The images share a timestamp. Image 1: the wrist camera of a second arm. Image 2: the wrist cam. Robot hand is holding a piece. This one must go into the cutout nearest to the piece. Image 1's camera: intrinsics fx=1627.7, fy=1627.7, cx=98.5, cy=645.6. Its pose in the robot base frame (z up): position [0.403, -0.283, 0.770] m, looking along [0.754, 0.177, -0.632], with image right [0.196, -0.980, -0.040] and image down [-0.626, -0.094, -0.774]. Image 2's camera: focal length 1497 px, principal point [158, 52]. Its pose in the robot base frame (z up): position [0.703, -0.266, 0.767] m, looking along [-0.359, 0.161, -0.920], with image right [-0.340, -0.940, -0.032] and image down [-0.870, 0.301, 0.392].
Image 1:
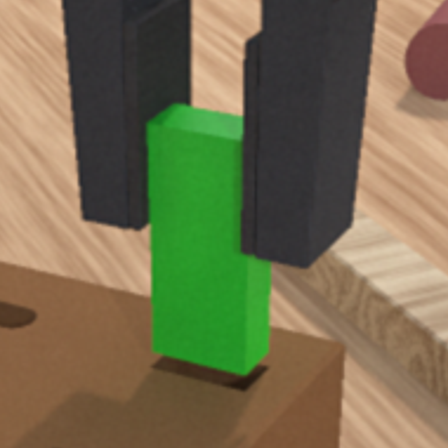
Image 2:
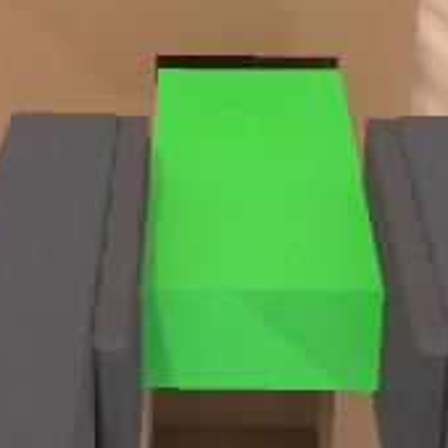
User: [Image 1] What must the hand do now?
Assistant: It's lined up and straight, so push it straight in.
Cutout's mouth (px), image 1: [209, 367]
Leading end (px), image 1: [210, 352]
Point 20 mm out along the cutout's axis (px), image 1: [210, 257]
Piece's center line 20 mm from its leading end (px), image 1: [210, 241]
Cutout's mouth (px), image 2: [246, 98]
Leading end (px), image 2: [248, 110]
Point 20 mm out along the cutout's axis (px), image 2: [251, 195]
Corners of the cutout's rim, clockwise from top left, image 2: [155, 55], [339, 56], [335, 141], [156, 139]
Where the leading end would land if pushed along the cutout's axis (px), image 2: [247, 97]
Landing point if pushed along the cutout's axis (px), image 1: [210, 367]
